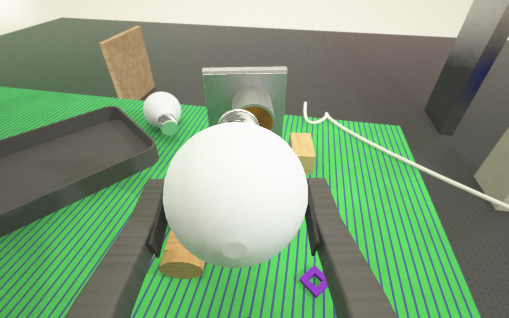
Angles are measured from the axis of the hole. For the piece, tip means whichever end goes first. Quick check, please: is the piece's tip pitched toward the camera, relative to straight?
No
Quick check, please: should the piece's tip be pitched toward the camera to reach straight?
Yes
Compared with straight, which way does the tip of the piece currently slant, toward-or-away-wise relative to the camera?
Away from the camera
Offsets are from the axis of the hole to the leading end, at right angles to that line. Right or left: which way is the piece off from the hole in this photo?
It's off to the left.
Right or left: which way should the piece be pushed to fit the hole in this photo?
It should be pushed to the right.
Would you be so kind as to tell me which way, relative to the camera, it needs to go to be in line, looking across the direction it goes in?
Away from the camera
